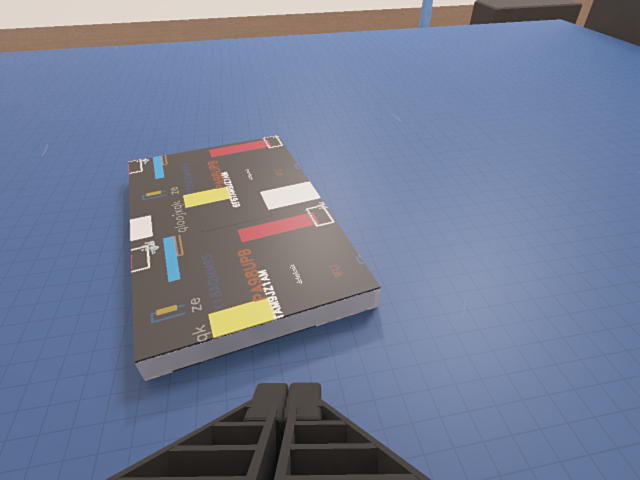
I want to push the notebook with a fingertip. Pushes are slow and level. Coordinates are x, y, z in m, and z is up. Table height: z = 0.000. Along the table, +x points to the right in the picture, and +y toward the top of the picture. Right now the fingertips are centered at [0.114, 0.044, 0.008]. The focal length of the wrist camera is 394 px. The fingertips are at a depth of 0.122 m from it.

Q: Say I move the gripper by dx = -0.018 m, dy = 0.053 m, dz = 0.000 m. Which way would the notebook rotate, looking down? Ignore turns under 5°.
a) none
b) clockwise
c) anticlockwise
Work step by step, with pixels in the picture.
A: The push goes from [289, 411] to [252, 285].
In the picture, it goes mostly up.
The center of mass is at [231, 221].
The push's line passes through the center of mass.
Pushing up, through the center of mass, slides it with almost no turn.
Answer: a
